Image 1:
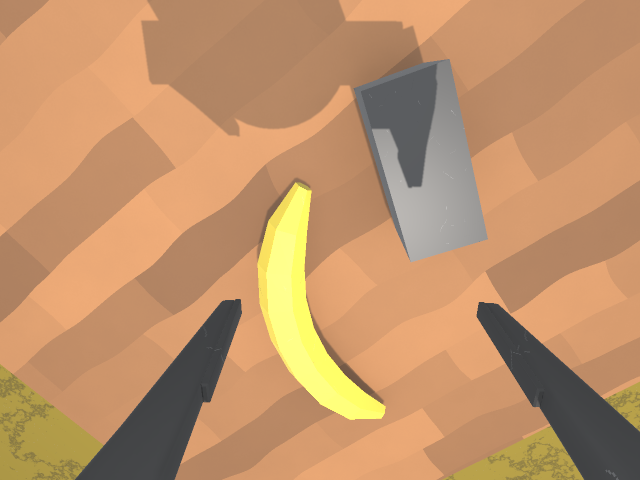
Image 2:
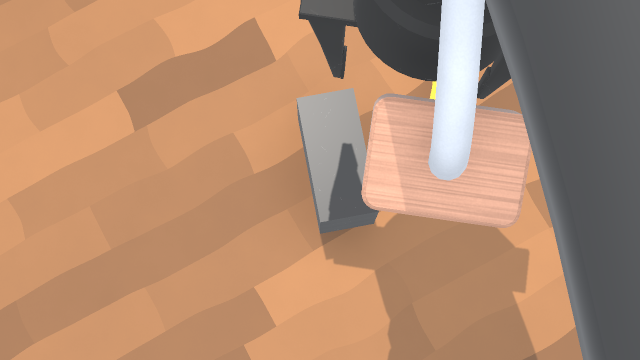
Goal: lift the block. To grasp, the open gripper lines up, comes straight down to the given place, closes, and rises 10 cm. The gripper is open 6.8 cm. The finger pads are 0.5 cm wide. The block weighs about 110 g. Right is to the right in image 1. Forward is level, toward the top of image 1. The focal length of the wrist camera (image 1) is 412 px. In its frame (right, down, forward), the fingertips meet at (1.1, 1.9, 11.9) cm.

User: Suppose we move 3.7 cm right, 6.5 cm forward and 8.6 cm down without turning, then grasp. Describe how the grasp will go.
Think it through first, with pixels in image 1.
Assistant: Open fingertips: (357, 69) and (518, 70)
Their height above the table: 2.3 cm
Way in: clear.
The fingers overlap it by 2.1 cm from their tips.
They only catch its edge, so the first finger pushes it aside.
Answer: A finger catches its edge, and pushes it aside.
